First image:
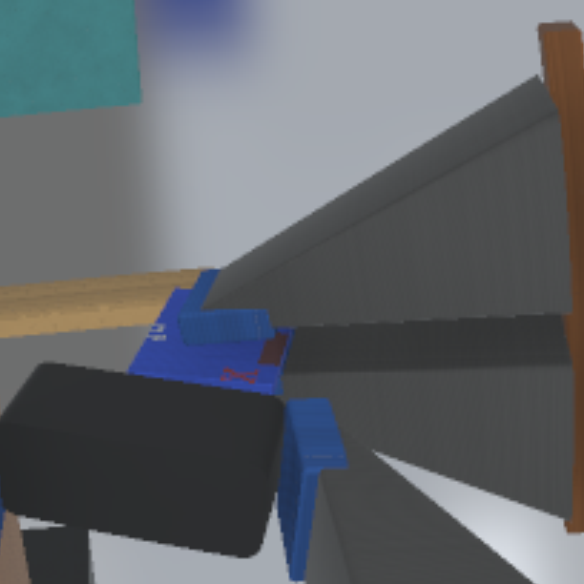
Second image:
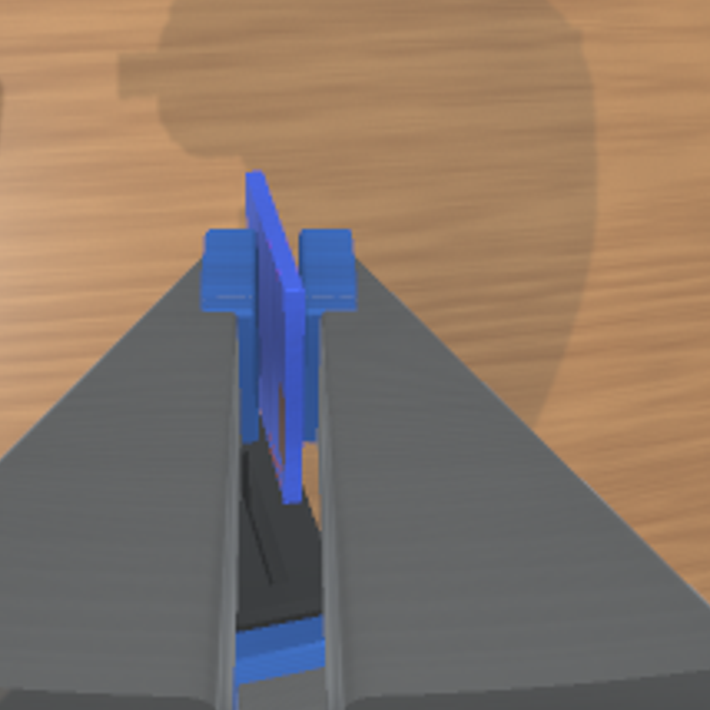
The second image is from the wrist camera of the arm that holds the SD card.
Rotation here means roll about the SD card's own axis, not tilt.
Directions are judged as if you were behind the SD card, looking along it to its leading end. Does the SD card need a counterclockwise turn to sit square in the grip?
No
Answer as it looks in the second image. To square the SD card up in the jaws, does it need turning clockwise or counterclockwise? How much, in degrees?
11° clockwise
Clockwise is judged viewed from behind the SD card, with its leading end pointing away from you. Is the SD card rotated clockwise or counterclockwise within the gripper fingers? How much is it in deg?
11° counterclockwise
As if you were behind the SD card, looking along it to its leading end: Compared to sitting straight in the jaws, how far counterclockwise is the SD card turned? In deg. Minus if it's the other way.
11
